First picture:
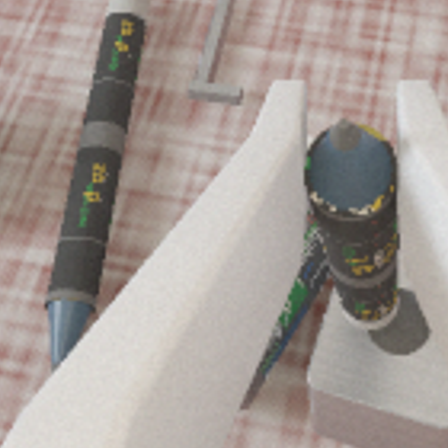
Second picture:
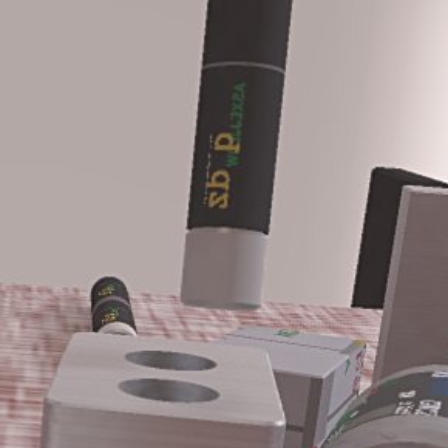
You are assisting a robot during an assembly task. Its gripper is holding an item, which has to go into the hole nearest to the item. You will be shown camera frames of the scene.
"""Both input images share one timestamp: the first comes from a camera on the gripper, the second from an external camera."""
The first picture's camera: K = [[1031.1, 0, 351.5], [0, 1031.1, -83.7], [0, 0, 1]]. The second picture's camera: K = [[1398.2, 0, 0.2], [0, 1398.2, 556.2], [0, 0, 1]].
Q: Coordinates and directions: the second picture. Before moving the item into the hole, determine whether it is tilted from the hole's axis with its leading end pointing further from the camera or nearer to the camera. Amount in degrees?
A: Nearer, 11.3°
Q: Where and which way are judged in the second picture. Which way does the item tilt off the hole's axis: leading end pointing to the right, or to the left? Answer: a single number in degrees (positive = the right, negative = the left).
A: 1.1
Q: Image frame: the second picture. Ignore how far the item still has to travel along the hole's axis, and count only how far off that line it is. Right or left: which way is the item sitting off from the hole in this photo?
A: right
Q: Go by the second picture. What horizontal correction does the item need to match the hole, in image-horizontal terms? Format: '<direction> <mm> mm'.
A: left 8 mm
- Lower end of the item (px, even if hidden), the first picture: (369, 299)
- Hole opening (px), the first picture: (399, 321)
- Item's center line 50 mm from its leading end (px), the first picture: (364, 260)
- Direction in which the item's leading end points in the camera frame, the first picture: [0.04, 0.50, 0.87]
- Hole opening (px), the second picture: (170, 360)
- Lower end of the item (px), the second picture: (220, 308)
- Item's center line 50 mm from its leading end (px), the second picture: (246, 41)
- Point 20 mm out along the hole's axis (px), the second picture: (181, 258)
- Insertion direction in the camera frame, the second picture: [-0.07, 0.94, 0.34]
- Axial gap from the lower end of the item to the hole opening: 11 mm
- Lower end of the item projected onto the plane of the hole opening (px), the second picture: (213, 364)
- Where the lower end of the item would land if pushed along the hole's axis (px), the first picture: (369, 314)
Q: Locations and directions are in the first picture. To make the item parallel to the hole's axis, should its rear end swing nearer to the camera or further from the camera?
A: Further
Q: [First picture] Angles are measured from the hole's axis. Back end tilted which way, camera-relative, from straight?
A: Toward the camera.
